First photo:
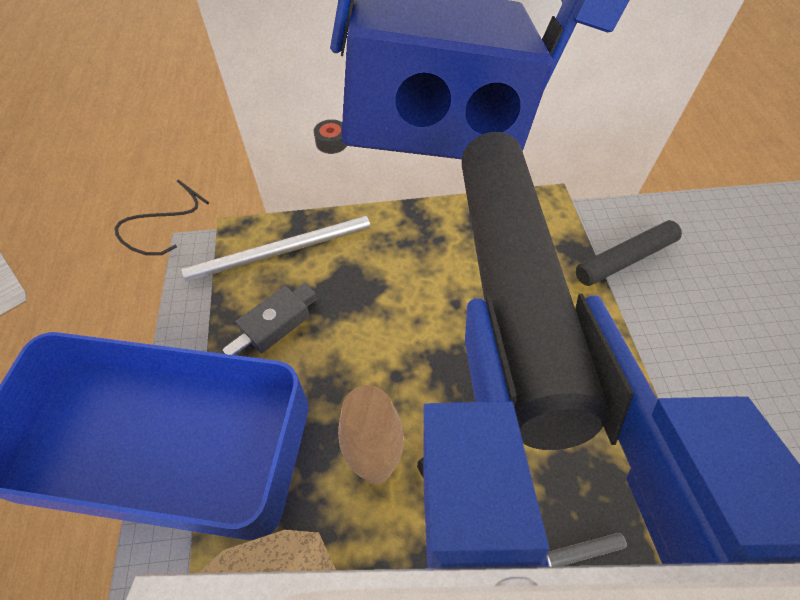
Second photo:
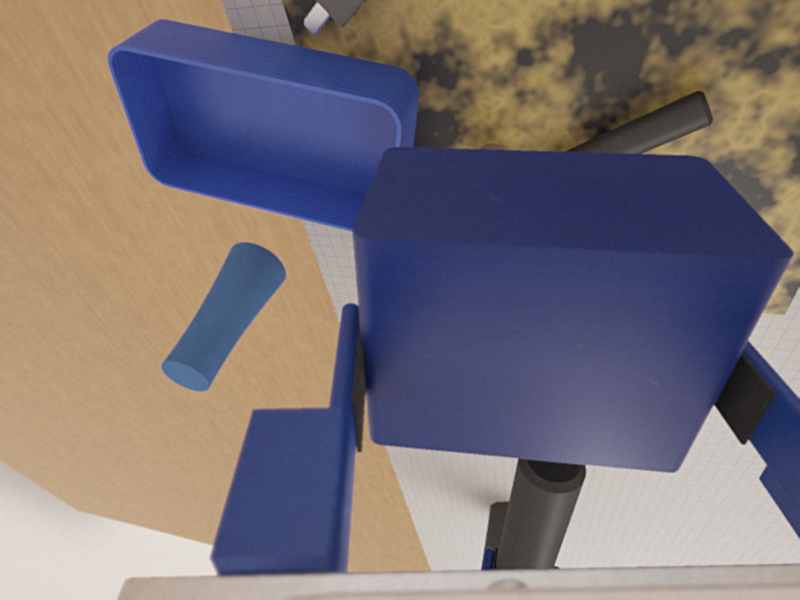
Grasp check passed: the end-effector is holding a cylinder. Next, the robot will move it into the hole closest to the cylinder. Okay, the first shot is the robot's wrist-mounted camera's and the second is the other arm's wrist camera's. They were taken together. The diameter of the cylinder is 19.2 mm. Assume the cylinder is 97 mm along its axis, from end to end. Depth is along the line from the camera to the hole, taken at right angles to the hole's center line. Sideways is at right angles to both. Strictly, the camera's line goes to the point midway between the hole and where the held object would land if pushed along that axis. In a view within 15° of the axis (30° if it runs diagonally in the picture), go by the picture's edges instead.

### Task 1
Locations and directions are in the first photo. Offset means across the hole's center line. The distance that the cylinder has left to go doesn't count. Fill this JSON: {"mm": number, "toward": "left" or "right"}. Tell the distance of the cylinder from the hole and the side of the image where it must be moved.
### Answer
{"mm": 4.6, "toward": "right"}

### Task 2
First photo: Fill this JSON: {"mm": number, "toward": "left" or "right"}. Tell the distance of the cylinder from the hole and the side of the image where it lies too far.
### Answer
{"mm": 4.6, "toward": "left"}

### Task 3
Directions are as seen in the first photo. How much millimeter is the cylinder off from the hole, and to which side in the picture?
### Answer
4.6 mm to the left
